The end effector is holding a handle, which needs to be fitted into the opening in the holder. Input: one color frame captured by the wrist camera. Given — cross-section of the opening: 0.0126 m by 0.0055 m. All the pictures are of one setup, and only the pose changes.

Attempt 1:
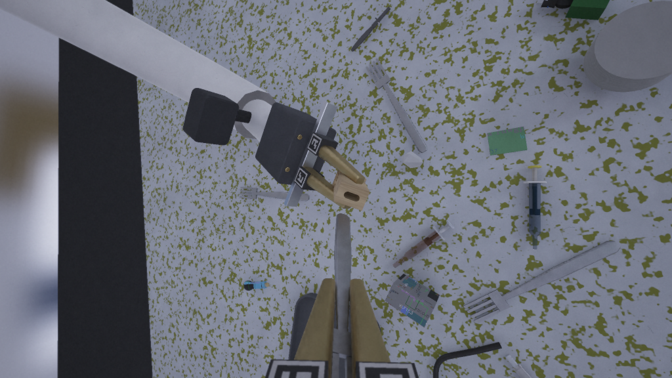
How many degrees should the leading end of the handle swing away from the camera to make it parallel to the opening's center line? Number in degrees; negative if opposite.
5.6
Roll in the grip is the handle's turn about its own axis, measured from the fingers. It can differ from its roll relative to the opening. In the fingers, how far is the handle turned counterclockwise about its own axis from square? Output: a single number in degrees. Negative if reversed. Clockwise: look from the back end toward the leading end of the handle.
-18.0
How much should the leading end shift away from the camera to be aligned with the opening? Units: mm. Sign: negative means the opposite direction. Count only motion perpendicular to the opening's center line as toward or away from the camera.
-14
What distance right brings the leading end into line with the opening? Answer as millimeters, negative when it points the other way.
9
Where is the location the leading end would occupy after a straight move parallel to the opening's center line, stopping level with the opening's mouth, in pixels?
[343, 215]

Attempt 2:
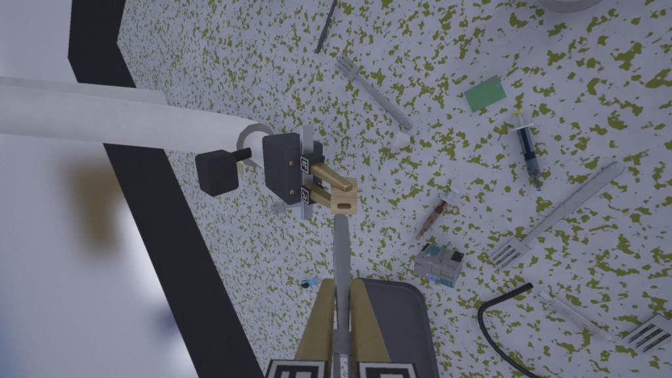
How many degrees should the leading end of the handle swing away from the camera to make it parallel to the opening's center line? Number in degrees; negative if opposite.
0.0
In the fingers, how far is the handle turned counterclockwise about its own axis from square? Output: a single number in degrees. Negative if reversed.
-9.1
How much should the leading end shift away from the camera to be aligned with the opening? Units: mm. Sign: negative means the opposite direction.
5
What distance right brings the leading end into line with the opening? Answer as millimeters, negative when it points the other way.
2
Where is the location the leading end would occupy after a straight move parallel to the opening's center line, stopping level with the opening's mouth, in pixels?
[341, 201]

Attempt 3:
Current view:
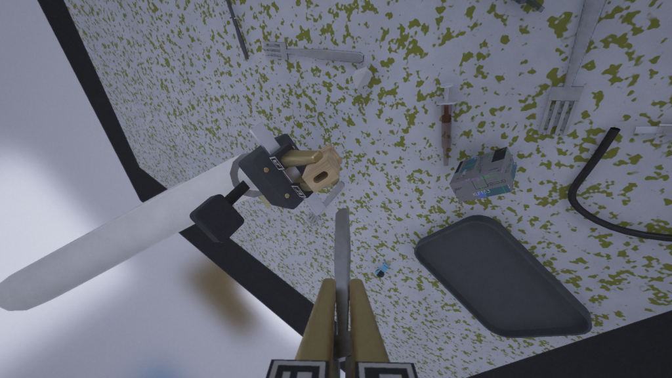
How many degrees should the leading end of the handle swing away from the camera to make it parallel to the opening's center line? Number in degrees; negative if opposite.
2.0
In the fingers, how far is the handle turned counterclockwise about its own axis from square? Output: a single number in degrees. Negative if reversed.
26.2
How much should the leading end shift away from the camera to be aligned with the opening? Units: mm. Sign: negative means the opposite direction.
-23
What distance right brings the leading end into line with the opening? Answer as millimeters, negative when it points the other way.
-19
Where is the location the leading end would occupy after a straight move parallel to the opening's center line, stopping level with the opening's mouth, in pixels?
[342, 207]

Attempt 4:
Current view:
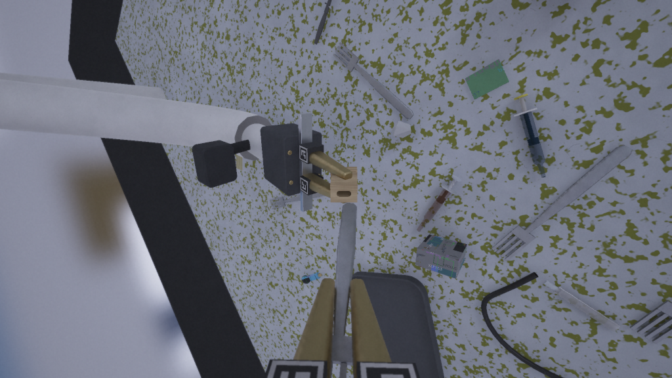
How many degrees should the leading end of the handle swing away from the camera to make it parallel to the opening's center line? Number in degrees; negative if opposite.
7.0
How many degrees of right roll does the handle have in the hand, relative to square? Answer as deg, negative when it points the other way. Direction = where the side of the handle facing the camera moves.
-0.2
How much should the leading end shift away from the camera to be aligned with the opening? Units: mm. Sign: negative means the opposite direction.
2
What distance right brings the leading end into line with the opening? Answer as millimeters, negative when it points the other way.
-5
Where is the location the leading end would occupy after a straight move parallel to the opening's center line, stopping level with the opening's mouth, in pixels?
[349, 191]

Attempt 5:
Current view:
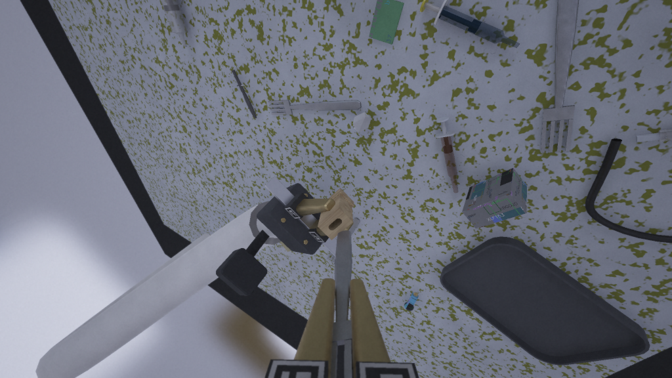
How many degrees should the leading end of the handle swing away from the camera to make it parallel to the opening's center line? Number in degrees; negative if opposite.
-5.4
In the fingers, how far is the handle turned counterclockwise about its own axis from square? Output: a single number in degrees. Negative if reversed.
12.4
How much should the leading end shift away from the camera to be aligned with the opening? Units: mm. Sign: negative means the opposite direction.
-6
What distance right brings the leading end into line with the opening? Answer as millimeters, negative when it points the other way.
-7
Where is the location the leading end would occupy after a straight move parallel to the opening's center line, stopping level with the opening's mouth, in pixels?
[344, 231]

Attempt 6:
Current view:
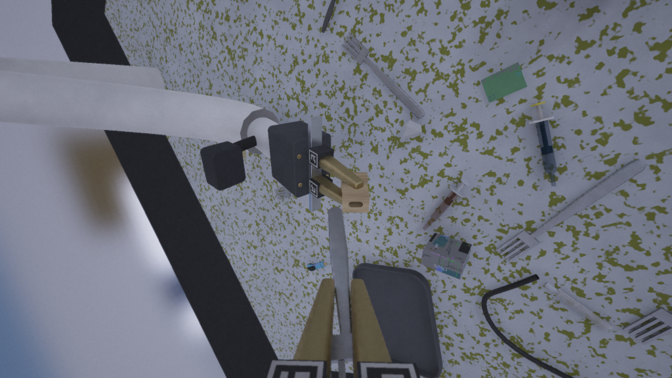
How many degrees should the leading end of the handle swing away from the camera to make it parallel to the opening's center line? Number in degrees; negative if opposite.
-1.4
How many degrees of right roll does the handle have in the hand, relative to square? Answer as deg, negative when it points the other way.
-4.8
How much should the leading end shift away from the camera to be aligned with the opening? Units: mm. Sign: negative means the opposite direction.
11
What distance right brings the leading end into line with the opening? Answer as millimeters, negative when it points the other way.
17
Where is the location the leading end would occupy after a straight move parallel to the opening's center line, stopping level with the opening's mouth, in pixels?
[335, 193]

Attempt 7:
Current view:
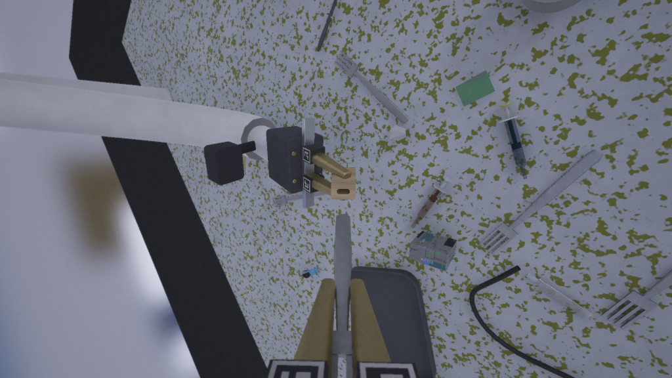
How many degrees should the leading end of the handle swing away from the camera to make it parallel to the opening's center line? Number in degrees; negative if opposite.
0.0
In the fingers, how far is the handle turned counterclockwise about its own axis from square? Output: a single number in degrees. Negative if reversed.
0.0
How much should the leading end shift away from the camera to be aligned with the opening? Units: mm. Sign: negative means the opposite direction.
0
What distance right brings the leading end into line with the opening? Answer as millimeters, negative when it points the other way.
0
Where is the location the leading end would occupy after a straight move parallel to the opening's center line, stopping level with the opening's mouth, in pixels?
[343, 191]

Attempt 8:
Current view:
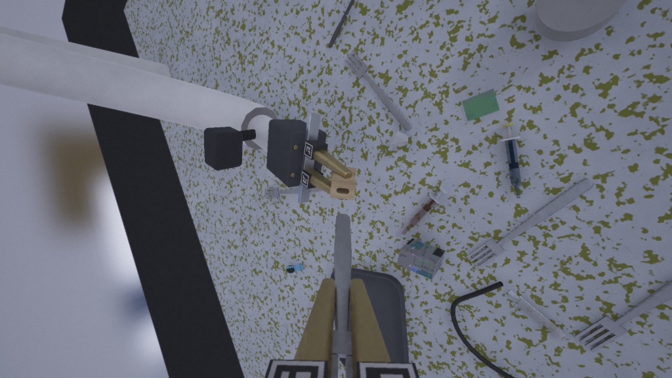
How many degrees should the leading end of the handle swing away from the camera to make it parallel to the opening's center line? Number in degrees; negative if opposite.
0.1
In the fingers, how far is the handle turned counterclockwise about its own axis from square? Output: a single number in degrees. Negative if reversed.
-7.0
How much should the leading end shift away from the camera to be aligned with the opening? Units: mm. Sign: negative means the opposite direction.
-1
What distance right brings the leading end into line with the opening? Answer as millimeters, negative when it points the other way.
0
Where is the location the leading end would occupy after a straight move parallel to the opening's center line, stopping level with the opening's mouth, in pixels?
[343, 191]
